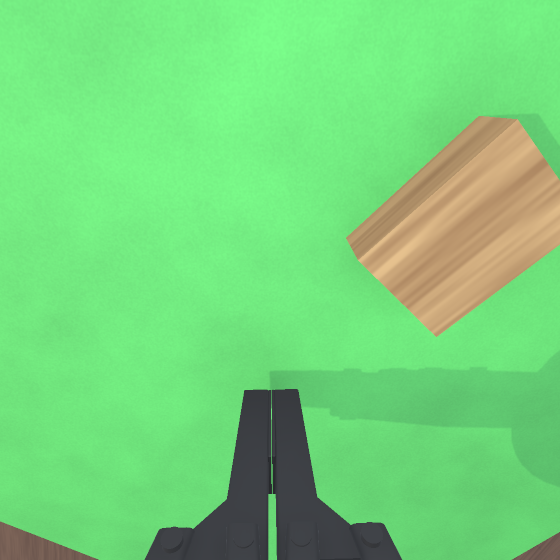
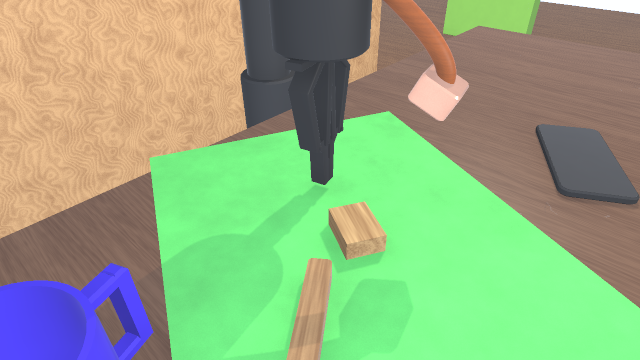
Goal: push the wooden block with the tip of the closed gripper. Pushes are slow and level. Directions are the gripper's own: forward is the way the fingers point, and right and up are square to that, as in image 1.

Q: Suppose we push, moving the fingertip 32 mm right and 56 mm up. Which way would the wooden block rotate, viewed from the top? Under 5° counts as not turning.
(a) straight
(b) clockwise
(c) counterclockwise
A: b

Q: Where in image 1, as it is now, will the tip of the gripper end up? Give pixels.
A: (385, 252)

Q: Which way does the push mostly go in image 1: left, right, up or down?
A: up

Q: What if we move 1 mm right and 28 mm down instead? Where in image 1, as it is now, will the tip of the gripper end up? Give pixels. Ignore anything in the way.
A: (274, 465)
